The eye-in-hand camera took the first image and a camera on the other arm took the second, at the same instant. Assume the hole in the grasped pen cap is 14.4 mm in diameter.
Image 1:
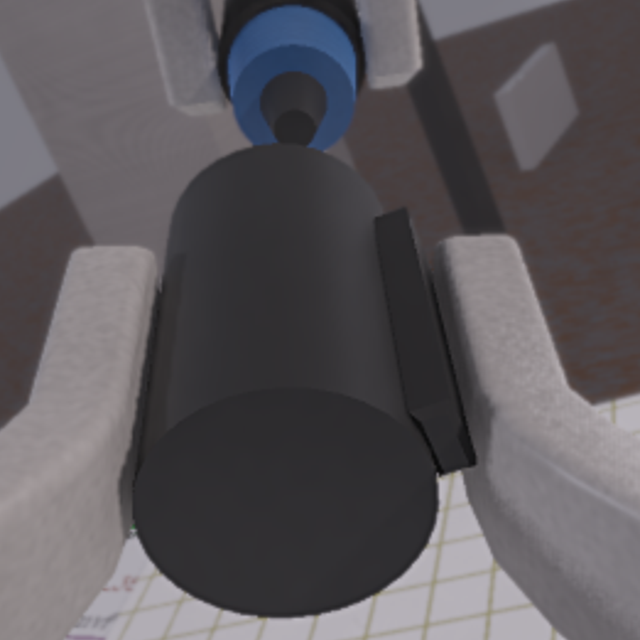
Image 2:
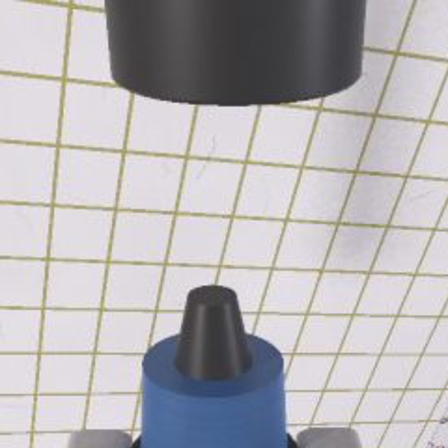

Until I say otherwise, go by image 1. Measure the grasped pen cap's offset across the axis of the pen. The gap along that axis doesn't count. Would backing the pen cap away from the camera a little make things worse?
Yes

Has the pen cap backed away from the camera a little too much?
Yes

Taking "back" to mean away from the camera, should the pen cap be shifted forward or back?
forward

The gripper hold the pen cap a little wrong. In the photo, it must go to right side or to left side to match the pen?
Right side
